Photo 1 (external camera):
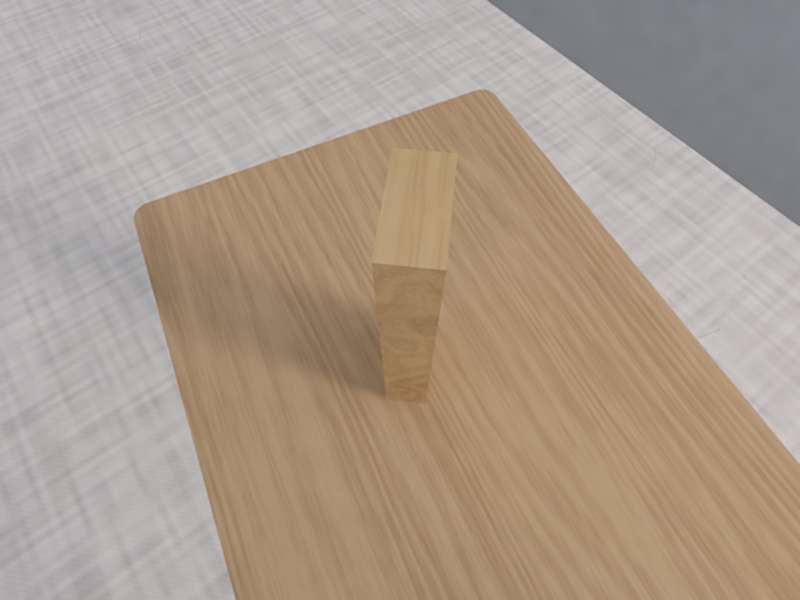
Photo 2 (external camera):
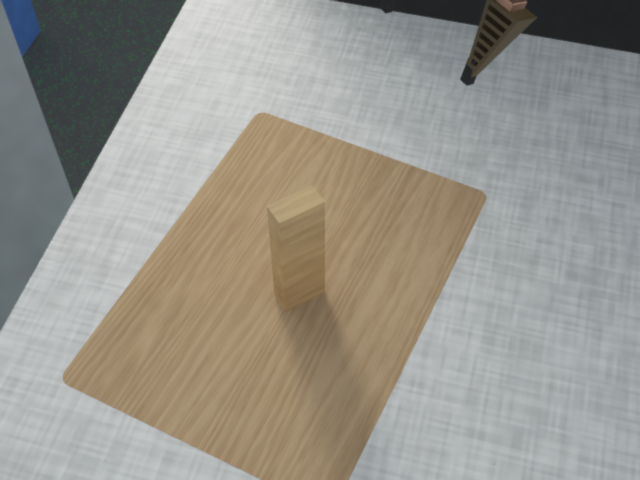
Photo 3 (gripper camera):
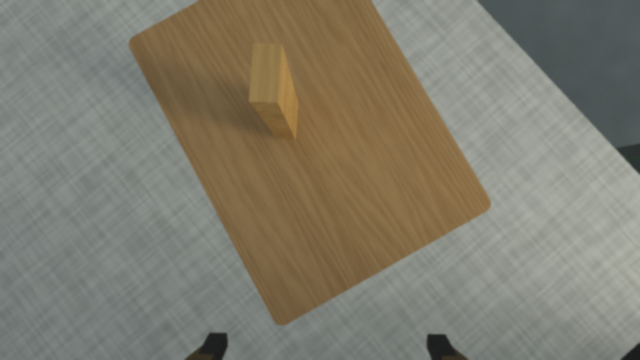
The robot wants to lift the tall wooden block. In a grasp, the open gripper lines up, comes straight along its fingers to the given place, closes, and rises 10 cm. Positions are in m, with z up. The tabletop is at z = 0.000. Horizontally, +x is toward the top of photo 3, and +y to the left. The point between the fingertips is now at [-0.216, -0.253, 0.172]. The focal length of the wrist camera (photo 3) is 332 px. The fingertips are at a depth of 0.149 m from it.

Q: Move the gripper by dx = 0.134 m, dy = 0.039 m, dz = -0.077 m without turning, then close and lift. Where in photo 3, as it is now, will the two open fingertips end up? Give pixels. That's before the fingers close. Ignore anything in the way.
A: [209, 101] and [333, 101]

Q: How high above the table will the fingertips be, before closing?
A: 0.095 m

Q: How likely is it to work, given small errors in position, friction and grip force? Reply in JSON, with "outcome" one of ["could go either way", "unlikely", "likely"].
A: {"outcome": "likely"}
